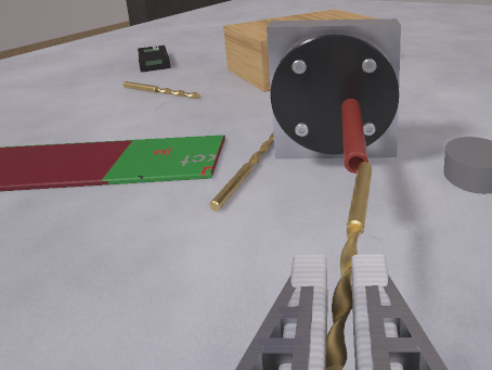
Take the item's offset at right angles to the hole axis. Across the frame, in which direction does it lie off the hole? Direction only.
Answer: right
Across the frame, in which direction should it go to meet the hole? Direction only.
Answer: left
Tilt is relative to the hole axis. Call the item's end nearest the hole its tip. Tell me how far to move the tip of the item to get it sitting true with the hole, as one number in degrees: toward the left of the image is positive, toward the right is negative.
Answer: 9.0°
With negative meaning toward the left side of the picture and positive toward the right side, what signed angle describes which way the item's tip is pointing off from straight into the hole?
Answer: +9.0°
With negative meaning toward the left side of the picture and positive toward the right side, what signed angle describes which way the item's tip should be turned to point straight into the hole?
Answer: -9.0°
